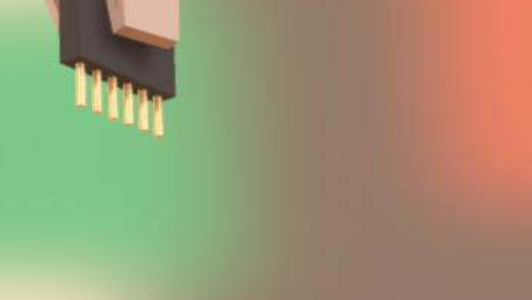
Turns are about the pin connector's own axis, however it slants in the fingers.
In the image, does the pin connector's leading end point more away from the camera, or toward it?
toward
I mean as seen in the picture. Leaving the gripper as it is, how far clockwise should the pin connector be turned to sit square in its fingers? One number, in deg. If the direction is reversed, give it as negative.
-9
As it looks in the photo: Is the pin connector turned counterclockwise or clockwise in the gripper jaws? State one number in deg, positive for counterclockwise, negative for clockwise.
-9
